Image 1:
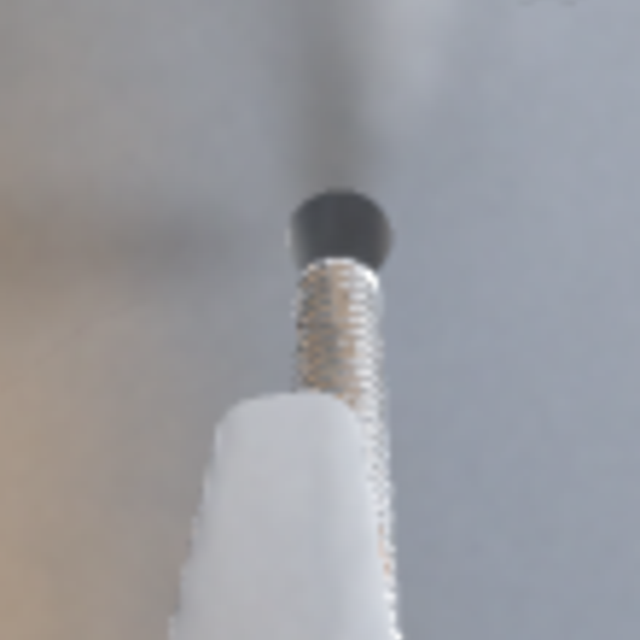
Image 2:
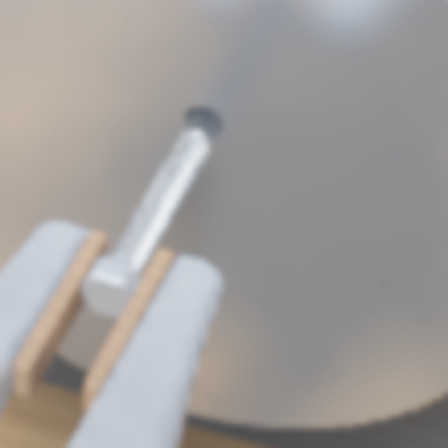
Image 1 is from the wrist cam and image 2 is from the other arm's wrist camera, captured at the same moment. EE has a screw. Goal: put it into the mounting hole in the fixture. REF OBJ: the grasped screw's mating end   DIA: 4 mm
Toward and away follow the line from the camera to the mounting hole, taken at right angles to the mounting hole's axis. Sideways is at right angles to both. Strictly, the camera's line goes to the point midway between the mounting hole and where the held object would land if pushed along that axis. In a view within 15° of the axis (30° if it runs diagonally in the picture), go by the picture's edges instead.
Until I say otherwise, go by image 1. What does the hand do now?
It's lined up and straight, so slide it straight in.
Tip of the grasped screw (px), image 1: (337,293)
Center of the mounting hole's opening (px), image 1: (339,238)
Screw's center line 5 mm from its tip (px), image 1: (339,362)
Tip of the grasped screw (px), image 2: (195,143)
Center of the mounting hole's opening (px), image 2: (203,122)
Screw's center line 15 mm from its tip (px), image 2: (152,218)
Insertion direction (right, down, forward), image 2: [0.30, -0.62, 0.73]
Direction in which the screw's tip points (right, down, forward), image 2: [0.30, -0.62, 0.73]
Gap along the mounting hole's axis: 3.8 mm
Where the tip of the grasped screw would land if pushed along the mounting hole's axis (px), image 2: (206,124)
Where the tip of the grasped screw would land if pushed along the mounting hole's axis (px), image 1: (336,244)
